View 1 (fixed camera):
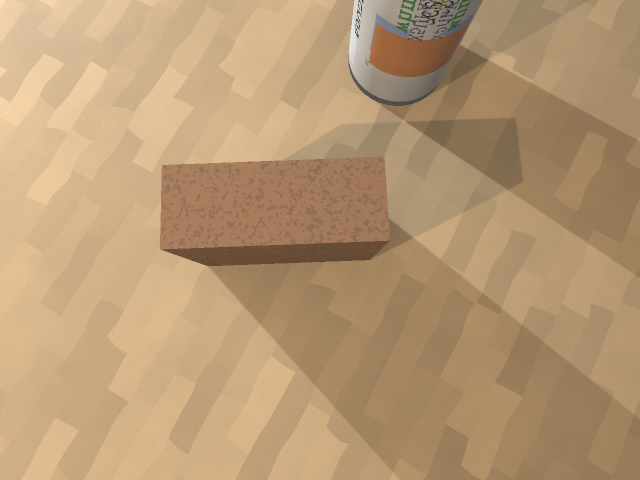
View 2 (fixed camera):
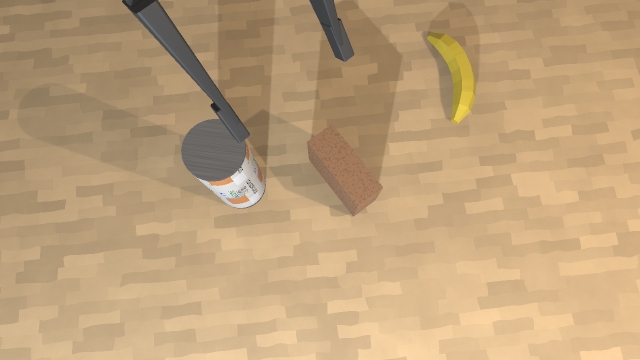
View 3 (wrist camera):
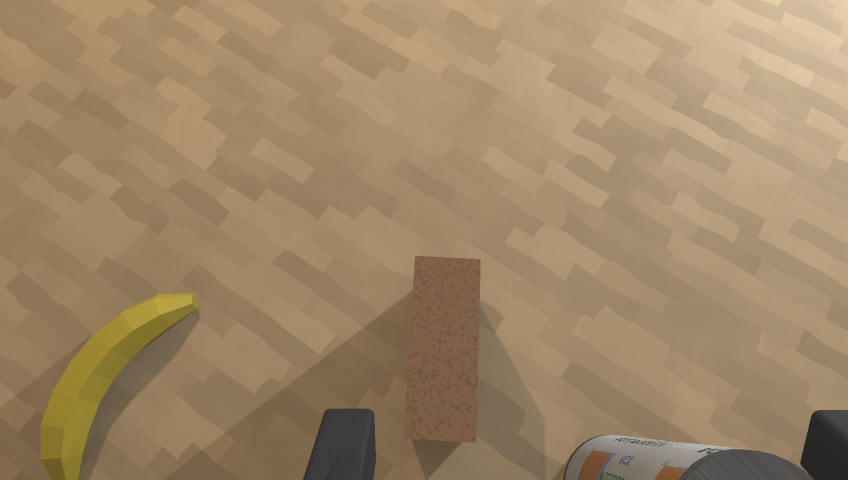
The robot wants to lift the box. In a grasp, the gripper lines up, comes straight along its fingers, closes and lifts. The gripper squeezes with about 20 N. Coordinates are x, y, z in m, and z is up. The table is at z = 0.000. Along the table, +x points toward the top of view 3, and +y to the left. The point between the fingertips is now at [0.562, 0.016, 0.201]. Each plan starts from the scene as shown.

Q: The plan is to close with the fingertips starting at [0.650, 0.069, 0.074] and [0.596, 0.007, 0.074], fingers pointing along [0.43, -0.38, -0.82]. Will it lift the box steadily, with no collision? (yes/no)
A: no

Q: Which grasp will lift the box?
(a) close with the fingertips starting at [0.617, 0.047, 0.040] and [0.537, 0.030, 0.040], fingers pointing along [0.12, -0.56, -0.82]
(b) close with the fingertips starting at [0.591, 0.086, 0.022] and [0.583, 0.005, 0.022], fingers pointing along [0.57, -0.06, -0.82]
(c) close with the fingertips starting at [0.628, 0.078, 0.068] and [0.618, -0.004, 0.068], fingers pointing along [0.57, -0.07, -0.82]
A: (b)

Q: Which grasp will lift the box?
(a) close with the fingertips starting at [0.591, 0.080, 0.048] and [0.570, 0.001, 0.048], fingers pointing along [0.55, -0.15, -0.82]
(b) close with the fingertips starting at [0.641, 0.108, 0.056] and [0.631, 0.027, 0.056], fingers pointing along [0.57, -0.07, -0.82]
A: (a)
